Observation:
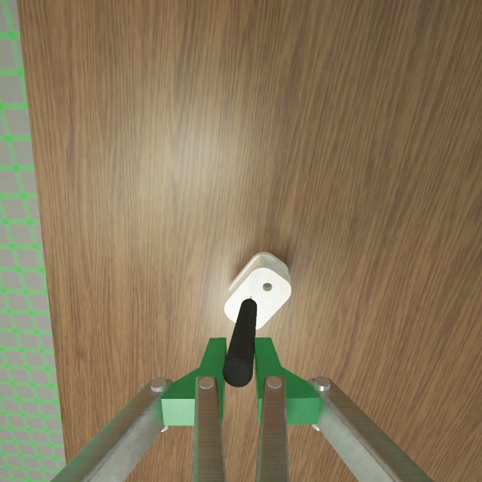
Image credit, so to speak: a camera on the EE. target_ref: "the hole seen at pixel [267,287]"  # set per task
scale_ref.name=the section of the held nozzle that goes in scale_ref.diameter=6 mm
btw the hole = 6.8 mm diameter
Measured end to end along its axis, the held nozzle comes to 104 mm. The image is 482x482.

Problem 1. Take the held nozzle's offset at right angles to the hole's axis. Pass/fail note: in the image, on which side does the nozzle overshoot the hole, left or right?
Left
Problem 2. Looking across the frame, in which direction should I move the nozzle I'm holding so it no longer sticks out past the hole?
To the right.
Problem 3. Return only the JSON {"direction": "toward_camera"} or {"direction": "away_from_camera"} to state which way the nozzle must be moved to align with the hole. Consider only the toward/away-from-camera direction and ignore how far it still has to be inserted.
{"direction": "toward_camera"}
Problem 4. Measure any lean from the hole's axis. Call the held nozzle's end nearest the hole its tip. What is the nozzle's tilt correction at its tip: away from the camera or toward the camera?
The tip needs 16° toward the camera.
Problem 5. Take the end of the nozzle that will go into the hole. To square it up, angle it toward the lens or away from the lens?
Toward the lens
